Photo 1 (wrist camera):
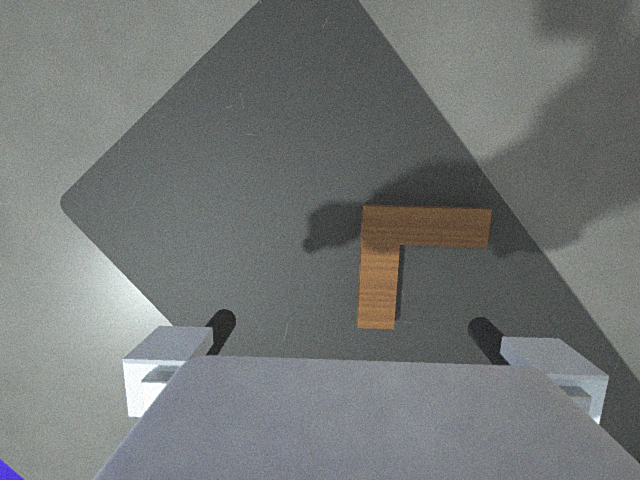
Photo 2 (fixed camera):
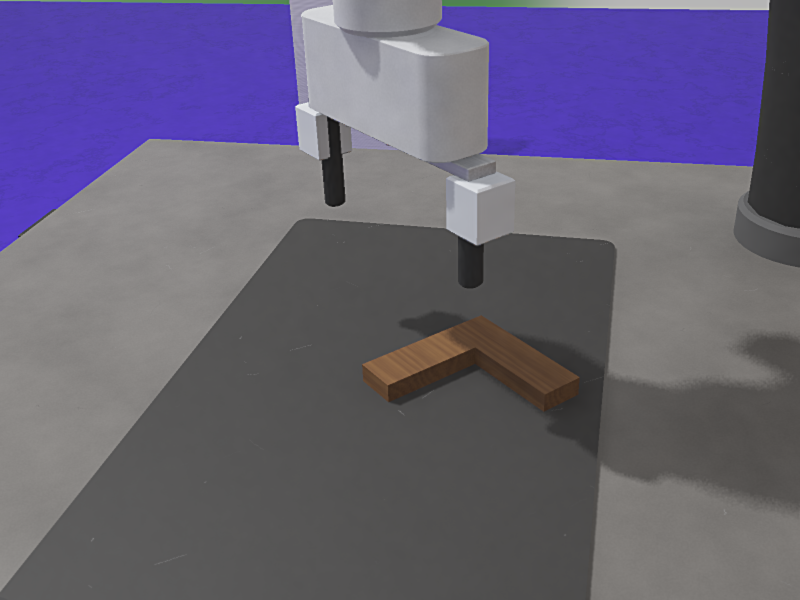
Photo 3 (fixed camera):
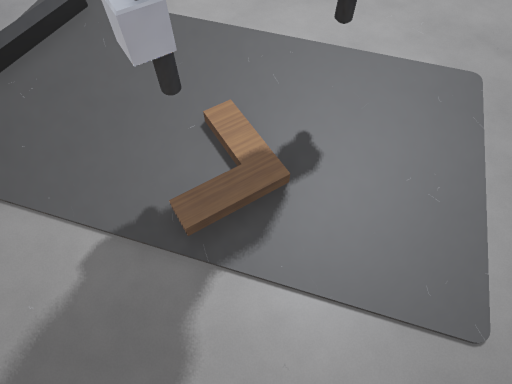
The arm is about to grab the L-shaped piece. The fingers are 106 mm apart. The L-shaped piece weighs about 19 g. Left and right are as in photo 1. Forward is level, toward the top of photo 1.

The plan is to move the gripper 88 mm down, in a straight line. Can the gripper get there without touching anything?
No

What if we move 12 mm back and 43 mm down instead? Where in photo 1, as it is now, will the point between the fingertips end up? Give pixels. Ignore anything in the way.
(346, 310)

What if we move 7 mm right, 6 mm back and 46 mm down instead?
(358, 298)

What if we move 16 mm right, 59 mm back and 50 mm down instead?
(370, 375)

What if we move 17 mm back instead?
(349, 355)
